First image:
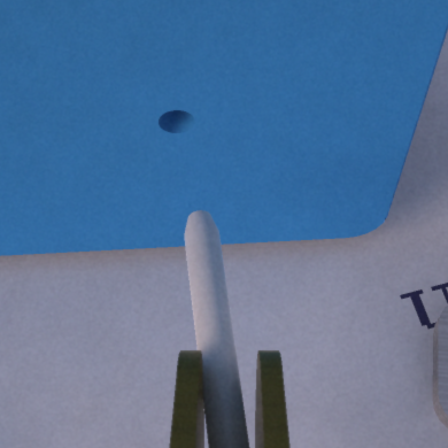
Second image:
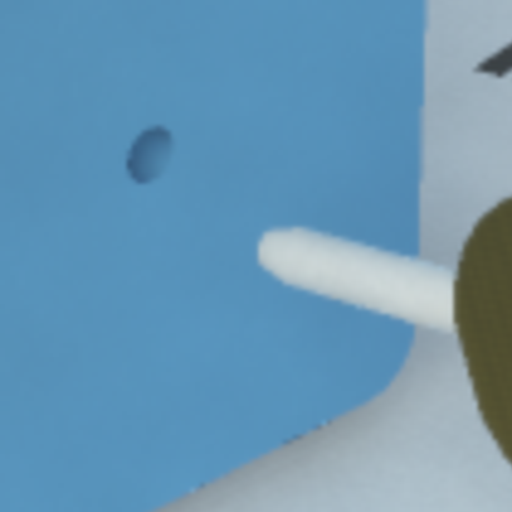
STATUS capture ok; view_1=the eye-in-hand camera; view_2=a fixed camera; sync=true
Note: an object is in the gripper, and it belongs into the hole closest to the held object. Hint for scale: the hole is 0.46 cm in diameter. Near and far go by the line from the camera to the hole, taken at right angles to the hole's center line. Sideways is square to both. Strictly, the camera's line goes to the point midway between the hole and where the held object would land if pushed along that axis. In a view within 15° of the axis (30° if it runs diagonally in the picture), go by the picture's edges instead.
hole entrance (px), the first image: [176, 122]
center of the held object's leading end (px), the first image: [199, 217]
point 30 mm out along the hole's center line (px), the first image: [186, 347]
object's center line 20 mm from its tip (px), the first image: [217, 359]
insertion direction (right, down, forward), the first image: [-0.06, -0.93, 0.37]
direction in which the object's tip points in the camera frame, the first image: [-0.12, -0.87, 0.48]
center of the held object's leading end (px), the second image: [271, 248]
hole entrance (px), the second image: [150, 155]
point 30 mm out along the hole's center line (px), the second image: [439, 297]
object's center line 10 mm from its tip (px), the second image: [372, 278]
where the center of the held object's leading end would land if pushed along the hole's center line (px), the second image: [171, 198]
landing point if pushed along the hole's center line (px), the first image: [195, 142]

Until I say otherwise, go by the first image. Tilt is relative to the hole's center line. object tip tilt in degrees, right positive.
-3

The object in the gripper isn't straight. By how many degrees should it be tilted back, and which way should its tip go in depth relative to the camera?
7°, tip toward the camera

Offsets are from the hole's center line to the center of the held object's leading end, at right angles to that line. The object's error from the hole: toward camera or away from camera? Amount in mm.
Away from camera, 4 mm.

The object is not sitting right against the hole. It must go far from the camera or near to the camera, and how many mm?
Near to the camera, by 4 mm.
